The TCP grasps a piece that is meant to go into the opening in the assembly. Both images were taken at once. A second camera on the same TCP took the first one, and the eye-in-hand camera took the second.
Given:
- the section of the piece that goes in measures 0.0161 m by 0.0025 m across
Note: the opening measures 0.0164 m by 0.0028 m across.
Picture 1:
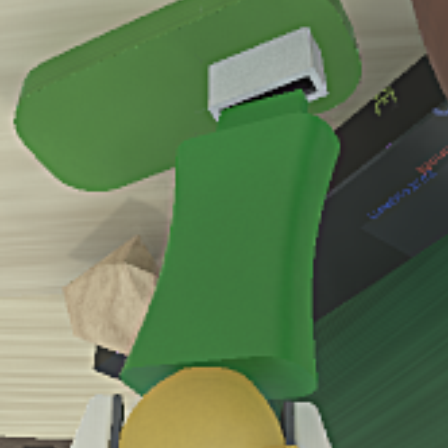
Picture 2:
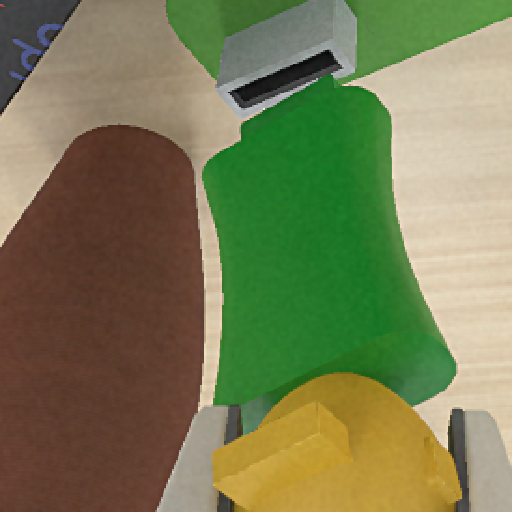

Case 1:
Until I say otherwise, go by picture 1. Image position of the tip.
[264, 104]
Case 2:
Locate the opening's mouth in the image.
[267, 100]
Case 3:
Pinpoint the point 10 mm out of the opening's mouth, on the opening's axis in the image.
[270, 139]
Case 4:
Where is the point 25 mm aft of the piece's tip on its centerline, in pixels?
[244, 219]
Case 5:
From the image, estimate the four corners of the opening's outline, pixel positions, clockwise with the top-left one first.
[223, 111], [306, 79], [312, 90], [230, 121]
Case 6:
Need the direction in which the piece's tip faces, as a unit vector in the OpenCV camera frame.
[0.16, -0.74, 0.65]
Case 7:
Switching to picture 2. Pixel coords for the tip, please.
[289, 103]
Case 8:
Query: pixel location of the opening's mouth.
[284, 80]
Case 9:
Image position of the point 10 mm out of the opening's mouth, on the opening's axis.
[279, 127]
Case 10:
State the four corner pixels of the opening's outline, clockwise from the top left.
[233, 93], [327, 54], [336, 66], [244, 105]
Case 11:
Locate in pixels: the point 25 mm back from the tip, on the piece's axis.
[306, 221]
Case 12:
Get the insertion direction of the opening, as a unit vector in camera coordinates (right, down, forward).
[0.01, -0.66, 0.75]
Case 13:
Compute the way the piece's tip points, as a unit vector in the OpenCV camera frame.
[-0.15, -0.59, 0.80]
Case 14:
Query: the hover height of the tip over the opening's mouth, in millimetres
3.1 mm
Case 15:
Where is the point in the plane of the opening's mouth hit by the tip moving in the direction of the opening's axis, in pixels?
[291, 89]
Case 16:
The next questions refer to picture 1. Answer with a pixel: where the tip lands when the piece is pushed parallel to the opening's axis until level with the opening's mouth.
[263, 92]
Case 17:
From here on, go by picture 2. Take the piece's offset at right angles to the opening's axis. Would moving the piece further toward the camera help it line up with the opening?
Yes
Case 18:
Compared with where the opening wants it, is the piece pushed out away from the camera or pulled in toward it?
Pushed out
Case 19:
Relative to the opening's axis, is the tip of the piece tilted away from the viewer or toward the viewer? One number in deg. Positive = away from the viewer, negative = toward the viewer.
6
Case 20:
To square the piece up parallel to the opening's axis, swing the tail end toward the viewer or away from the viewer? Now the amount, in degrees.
Away, 6°
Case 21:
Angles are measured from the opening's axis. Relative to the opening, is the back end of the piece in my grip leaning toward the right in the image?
Yes
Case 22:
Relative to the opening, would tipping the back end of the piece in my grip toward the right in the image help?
No
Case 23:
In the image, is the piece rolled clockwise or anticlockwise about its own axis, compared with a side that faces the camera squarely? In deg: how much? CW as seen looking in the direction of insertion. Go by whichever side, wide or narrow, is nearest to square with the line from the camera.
Anticlockwise, 27°
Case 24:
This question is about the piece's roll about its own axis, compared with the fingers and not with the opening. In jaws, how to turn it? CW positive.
+32°
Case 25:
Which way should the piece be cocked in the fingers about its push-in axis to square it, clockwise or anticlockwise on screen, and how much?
clockwise, 32°
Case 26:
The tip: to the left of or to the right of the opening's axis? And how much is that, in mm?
Right, 1.2 mm
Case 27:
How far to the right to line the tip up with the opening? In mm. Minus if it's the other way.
-1.2
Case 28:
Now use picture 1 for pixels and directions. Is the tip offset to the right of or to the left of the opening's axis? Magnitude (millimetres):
Left, 0.7 mm
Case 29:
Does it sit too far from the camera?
No.
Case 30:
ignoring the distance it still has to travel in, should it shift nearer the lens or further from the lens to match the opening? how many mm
further from the lens, 2.0 mm
